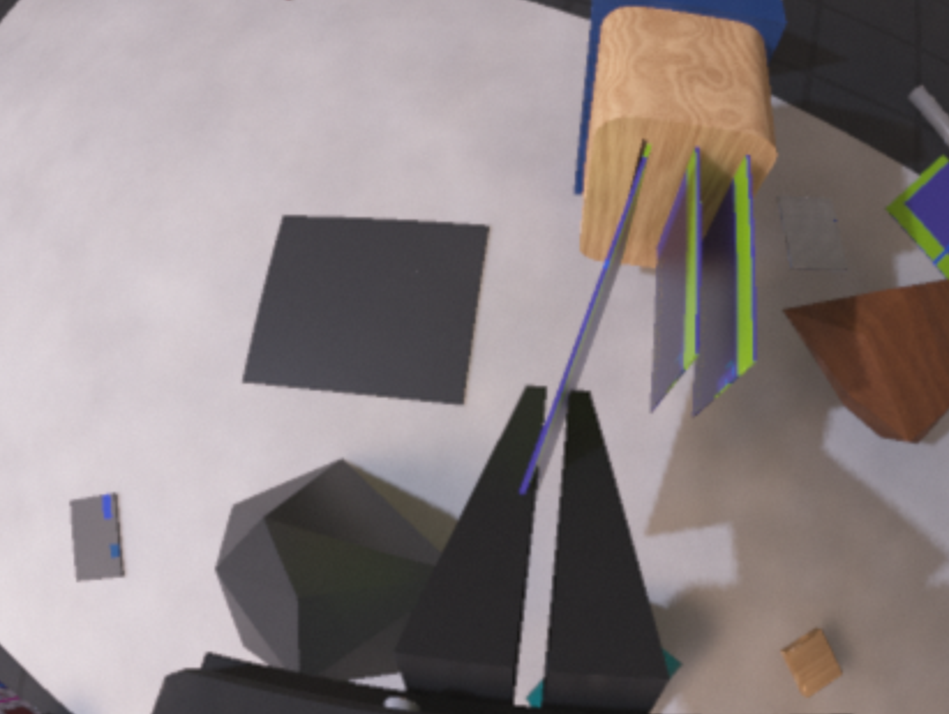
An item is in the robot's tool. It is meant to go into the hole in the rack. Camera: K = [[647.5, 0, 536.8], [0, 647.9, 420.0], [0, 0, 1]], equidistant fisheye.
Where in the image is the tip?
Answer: [634, 208]
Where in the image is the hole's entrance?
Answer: [630, 198]
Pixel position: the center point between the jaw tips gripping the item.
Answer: [557, 395]
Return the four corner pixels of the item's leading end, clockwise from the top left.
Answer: [647, 146], [651, 148], [623, 255], [620, 254]
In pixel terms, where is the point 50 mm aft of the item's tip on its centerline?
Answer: [567, 392]
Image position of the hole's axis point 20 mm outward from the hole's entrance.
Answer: [626, 265]
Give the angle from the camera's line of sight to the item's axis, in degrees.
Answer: 58°
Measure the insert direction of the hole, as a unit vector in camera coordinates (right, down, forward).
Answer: [0.10, -0.97, 0.20]
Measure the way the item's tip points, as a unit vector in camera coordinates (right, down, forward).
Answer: [0.34, -0.92, 0.21]
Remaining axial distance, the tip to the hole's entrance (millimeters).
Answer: 9.4 mm
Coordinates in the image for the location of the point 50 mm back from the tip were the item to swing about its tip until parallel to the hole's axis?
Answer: [623, 405]
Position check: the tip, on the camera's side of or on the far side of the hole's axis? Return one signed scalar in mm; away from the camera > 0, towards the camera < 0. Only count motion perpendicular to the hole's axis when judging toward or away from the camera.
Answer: -10.6
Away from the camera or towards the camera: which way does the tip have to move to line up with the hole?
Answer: away
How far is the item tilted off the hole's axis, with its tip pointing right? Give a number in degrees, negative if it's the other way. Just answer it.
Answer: 14
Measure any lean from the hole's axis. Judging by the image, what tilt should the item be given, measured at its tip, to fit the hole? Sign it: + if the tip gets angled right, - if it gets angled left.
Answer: -14°
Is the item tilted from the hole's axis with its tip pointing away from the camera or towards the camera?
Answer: away
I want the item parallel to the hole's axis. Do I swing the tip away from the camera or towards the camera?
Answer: towards
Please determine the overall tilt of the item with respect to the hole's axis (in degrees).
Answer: 15°
